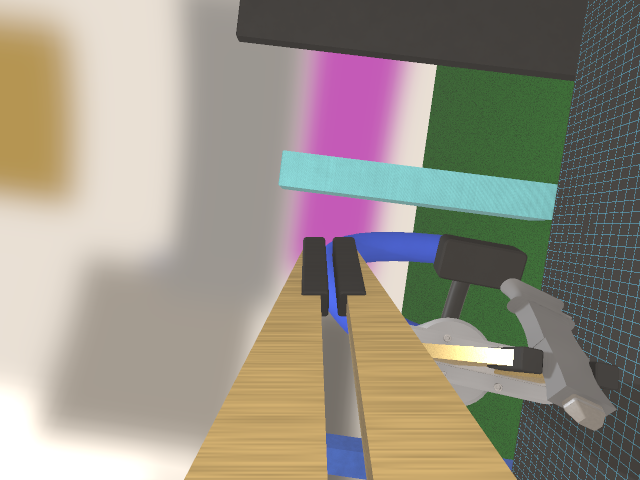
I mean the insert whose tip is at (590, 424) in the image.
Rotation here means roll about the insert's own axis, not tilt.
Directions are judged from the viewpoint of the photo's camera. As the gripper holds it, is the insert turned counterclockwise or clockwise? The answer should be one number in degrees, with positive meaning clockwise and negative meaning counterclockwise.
+17
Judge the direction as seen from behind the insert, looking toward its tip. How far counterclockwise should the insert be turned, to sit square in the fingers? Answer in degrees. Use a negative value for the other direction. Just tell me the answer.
-17
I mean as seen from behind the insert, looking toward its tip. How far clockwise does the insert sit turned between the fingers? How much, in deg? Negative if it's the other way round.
-17
